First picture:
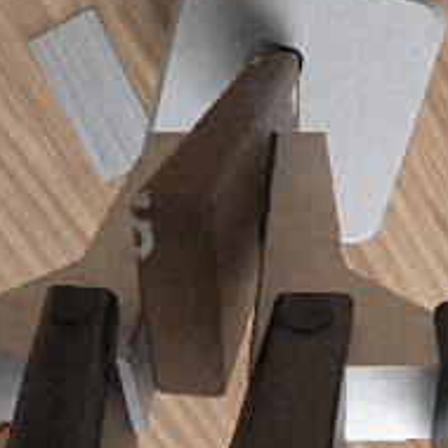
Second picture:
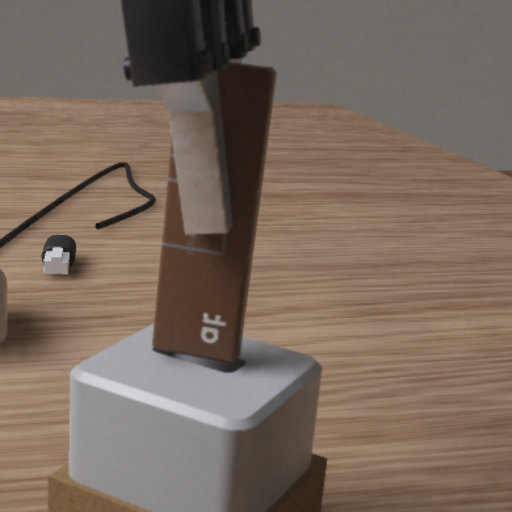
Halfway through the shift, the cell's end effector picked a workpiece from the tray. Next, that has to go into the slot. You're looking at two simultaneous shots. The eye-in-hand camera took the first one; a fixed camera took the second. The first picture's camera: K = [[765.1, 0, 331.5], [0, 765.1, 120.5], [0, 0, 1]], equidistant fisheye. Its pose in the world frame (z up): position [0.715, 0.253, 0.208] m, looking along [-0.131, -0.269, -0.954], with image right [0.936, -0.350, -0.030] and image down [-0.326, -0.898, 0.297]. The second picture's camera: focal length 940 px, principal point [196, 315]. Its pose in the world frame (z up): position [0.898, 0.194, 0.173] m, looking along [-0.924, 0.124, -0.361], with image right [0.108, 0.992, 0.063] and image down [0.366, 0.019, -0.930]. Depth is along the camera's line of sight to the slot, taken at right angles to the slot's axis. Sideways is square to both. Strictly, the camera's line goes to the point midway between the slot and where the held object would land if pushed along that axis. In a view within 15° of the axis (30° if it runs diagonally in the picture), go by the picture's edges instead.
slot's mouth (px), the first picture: [262, 106]
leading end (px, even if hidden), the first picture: [278, 110]
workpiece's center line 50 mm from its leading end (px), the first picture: [219, 224]
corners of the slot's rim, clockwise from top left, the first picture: [251, 36], [306, 51], [272, 173], [219, 158]
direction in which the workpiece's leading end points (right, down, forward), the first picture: [0.07, -0.26, 0.96]
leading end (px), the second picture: [195, 352]
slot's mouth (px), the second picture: [198, 355]
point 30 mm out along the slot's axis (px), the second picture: [207, 239]
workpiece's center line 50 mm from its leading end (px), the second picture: [218, 148]
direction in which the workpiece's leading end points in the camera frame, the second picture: [-0.10, 0.94, 0.33]
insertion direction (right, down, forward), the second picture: [-0.06, 0.93, 0.36]
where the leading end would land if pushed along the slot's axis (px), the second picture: [195, 360]
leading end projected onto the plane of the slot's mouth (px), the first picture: [279, 107]
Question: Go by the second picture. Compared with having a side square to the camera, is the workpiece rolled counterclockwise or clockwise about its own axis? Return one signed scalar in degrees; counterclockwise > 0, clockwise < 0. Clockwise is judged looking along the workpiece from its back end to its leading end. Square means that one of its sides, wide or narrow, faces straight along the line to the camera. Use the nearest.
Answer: -12
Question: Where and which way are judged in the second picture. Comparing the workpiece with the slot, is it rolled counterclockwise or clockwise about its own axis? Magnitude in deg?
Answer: counterclockwise, 16 degrees
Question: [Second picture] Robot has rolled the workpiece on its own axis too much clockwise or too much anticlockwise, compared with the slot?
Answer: anticlockwise
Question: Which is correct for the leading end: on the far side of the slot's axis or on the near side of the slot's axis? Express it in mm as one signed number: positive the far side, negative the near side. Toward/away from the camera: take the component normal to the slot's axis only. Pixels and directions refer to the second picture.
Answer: -3.0
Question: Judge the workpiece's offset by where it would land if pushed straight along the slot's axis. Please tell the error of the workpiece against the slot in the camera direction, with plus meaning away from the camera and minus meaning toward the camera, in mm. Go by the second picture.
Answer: -3.0 mm
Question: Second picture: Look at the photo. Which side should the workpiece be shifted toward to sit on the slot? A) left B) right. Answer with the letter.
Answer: B
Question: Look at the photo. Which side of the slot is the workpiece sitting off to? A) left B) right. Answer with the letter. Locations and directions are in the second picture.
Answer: A
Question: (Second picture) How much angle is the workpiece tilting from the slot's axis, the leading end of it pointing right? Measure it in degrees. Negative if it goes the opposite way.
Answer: -2
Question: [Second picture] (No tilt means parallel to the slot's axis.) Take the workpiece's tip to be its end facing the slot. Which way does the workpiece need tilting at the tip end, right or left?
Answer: Right
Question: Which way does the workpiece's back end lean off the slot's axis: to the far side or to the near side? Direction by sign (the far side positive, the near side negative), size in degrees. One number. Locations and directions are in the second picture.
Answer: 2
